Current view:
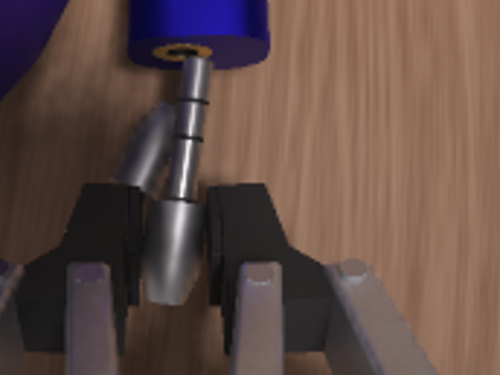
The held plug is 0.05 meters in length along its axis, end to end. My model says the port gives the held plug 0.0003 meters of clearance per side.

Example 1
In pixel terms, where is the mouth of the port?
(182, 52)

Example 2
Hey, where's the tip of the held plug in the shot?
(199, 57)

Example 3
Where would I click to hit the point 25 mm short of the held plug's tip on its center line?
(182, 177)

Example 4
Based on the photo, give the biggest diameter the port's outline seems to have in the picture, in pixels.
33

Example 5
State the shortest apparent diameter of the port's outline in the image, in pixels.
9

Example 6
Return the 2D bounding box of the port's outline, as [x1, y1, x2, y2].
[165, 47, 199, 57]

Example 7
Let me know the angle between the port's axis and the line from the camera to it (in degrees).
74

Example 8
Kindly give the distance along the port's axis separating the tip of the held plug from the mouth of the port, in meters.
0.0015

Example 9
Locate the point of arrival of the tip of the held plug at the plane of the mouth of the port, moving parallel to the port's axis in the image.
(198, 50)

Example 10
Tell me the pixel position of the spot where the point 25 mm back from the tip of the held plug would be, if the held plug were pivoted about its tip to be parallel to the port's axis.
(200, 178)
